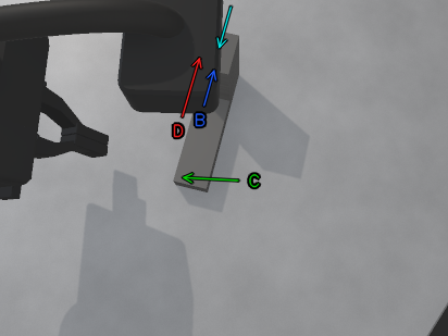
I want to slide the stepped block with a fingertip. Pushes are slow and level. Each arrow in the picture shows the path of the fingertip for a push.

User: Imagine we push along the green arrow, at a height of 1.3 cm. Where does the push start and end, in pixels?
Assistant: From [238, 180] to [183, 177]

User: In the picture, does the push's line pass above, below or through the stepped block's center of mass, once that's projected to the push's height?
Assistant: Below it

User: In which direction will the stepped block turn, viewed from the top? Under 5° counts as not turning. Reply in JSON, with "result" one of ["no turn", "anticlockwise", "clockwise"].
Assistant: {"result": "clockwise"}
